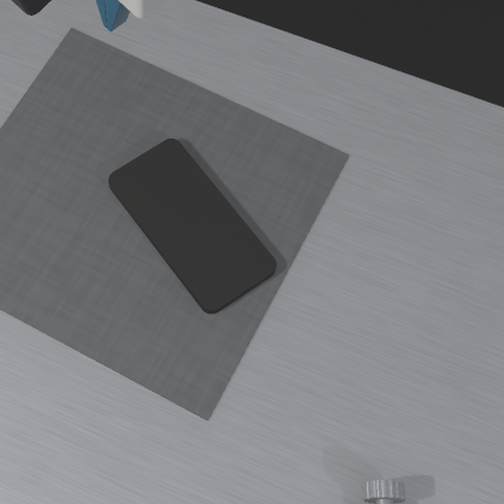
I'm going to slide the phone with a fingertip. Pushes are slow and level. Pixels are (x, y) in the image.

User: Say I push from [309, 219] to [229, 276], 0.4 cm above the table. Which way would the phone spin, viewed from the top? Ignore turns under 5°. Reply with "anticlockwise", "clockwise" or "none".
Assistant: clockwise
